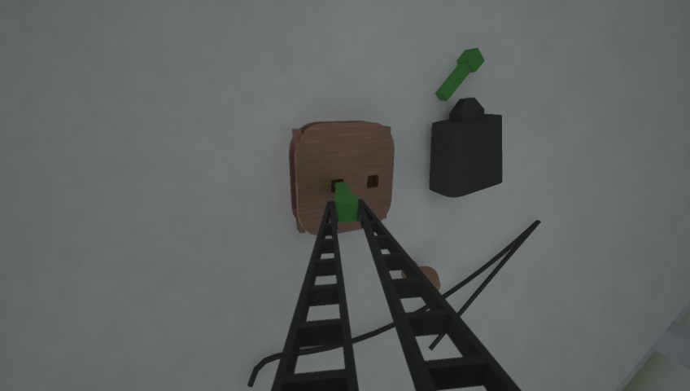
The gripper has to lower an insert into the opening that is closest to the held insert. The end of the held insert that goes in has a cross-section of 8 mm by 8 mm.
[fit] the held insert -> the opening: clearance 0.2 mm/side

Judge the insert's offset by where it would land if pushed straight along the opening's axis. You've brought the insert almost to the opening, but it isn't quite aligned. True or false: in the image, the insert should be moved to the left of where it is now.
True
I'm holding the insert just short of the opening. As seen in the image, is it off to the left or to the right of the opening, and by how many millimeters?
To the right, 1.8 mm
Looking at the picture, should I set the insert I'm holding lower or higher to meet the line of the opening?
higher
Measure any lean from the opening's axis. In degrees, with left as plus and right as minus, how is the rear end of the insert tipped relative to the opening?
+20°
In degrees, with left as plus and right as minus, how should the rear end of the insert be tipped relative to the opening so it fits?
-20°
